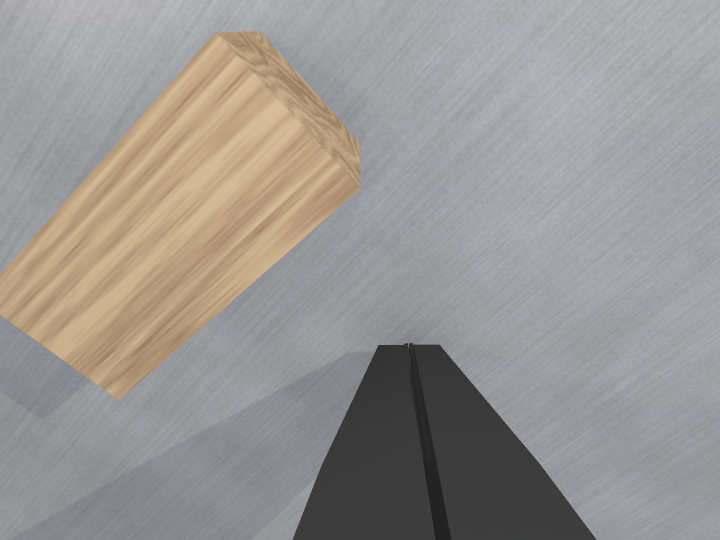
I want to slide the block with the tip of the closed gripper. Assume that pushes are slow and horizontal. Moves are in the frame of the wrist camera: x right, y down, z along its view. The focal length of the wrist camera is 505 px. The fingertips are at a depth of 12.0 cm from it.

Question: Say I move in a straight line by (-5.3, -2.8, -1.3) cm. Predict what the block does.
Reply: It slides, and turns clockwise by about 40° (seen from above).

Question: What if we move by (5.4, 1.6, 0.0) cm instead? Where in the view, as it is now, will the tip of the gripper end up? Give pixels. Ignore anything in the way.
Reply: (633, 431)

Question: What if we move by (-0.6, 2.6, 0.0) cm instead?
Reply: (382, 471)

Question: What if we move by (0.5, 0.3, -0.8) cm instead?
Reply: (435, 383)
